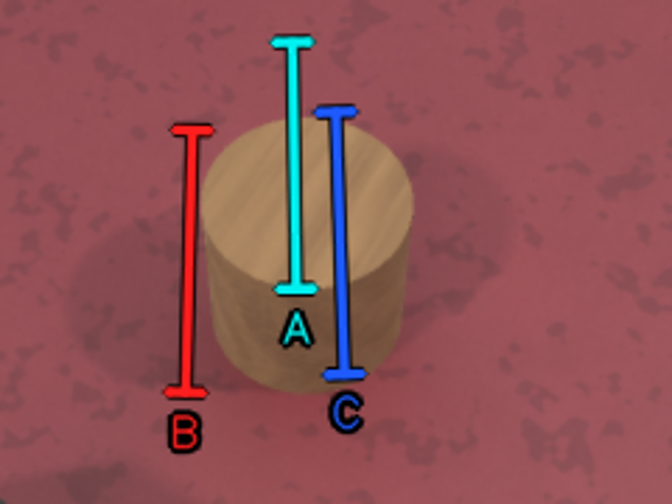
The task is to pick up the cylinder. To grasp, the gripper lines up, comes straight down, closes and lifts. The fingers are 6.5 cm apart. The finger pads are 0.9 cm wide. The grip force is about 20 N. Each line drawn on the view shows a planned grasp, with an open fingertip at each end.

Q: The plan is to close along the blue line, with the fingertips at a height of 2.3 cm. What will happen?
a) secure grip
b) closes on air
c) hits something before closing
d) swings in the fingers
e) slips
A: a
